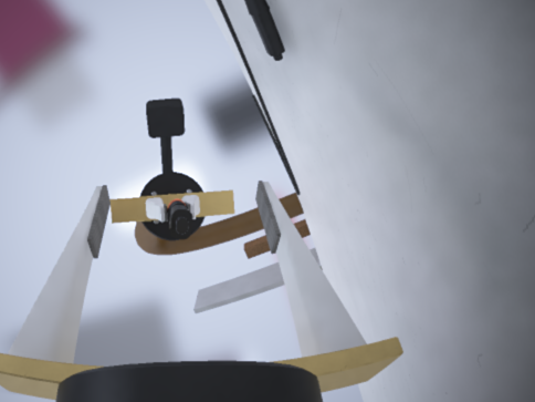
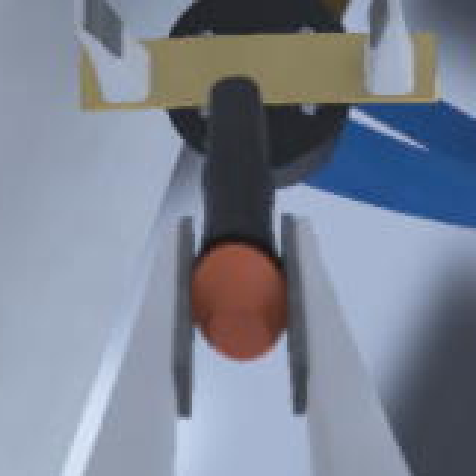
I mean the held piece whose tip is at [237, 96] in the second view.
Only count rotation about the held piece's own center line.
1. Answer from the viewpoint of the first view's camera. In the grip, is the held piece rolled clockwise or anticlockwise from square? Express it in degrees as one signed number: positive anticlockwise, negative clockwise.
-10

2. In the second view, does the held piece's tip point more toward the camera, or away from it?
Away

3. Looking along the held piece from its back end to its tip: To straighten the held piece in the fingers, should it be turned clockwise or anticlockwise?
Clockwise

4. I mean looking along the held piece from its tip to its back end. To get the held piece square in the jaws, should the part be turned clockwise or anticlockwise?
Anticlockwise
